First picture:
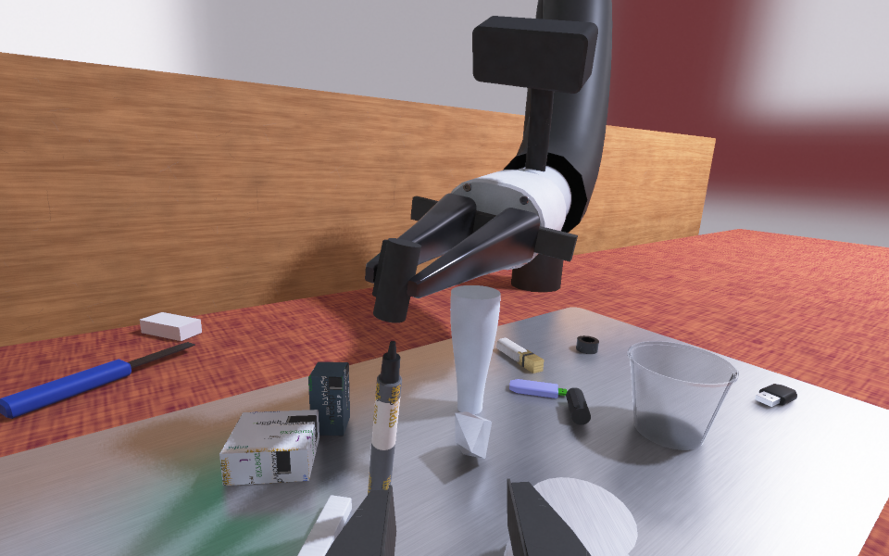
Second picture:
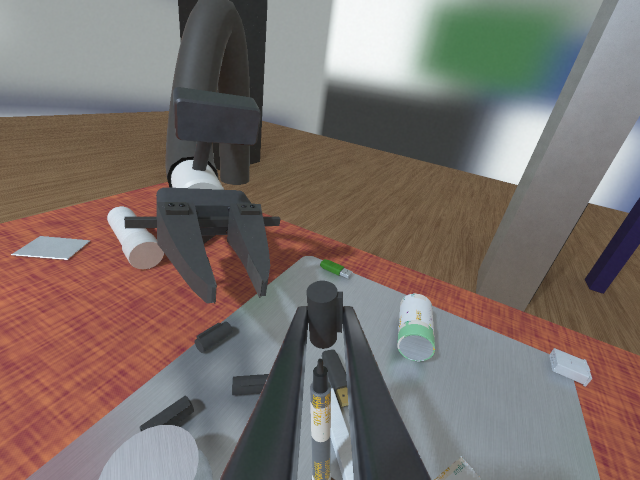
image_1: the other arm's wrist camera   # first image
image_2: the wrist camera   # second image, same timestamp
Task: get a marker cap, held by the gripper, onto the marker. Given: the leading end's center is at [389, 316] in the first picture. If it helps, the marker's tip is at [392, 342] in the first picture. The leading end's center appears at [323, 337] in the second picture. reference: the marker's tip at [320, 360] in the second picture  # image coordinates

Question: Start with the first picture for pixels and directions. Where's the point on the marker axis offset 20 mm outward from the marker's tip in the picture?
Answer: [397, 297]
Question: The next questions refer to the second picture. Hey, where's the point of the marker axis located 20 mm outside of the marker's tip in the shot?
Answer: [320, 326]
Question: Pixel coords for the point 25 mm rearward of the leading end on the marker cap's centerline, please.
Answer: [322, 299]
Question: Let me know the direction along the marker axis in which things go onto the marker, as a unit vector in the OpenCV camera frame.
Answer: [0.00, 0.92, 0.39]
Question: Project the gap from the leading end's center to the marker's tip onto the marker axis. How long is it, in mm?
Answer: 12.0 mm
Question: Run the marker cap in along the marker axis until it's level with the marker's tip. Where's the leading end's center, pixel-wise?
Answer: [323, 356]
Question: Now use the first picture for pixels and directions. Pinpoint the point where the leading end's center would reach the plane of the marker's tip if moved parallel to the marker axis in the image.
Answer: [386, 343]
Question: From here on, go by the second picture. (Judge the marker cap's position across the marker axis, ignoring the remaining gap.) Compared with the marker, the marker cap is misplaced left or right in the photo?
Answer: Right
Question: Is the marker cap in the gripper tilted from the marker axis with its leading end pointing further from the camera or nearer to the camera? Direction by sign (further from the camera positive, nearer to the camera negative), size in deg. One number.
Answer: +11
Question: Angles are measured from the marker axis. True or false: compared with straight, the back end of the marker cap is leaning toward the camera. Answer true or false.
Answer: true
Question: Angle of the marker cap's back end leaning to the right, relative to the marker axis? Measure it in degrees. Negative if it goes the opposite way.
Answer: -1
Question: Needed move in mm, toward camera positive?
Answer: 2.1 mm
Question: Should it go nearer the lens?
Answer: Yes
